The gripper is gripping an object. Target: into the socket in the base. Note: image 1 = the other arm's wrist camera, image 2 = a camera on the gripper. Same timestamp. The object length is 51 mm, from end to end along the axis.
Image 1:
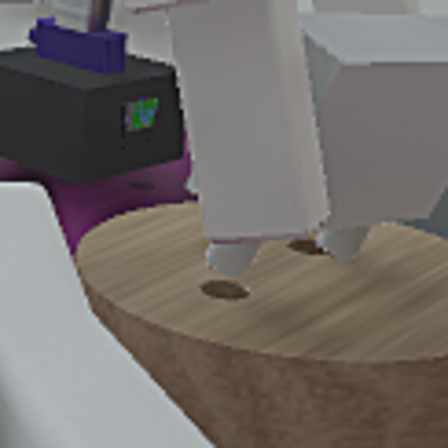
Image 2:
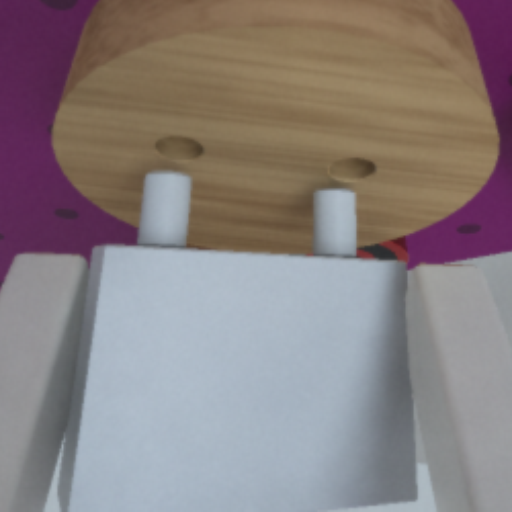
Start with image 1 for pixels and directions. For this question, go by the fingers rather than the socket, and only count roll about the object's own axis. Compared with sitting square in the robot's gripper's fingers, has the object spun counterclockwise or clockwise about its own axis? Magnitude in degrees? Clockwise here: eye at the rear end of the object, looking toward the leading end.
clockwise, 20 degrees
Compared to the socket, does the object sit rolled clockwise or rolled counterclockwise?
clockwise
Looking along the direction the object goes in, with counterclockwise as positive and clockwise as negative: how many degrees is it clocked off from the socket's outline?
-12°
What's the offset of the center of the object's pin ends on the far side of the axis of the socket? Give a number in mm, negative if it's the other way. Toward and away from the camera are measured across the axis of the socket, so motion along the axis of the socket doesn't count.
-3
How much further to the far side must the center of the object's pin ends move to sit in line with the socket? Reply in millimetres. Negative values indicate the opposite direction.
3
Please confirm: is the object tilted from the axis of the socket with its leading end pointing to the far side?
yes
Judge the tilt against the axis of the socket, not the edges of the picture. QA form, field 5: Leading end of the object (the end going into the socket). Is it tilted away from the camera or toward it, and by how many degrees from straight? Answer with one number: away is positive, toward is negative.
7°
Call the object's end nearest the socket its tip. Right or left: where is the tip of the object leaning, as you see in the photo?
left
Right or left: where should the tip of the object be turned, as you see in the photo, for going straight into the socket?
right
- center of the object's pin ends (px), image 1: (282, 257)
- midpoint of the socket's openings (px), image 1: (270, 267)
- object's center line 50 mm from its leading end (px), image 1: (400, 42)
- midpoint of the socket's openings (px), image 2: (267, 160)
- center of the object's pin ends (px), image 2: (255, 182)
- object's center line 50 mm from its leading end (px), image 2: (241, 488)
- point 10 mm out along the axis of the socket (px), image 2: (265, 207)
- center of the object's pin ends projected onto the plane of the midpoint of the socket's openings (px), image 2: (256, 166)
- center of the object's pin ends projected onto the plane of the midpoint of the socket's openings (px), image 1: (279, 273)
